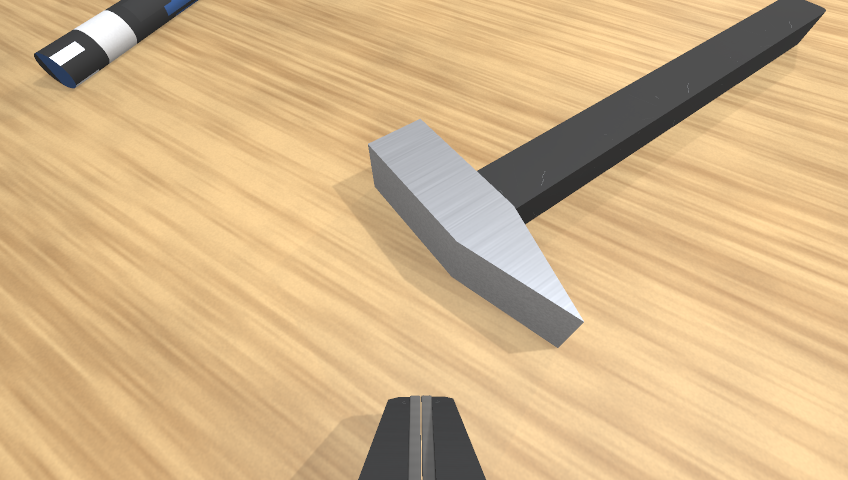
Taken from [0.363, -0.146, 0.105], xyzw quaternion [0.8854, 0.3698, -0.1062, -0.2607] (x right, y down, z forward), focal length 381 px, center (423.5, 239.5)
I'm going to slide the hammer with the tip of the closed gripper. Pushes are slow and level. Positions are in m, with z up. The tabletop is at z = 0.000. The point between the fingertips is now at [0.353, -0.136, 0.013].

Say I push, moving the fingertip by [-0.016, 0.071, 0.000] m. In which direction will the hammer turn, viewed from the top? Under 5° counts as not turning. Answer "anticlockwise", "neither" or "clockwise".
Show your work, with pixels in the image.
The push goes from [420, 407] to [547, 195].
In the image, it goes mostly up.
The center of mass is at [493, 192]. Projected to the push's height, it's at [494, 185].
The push's line passes right of the center of mass.
Pushing up, right of the center of mass, turns it counterclockwise.
Answer: anticlockwise
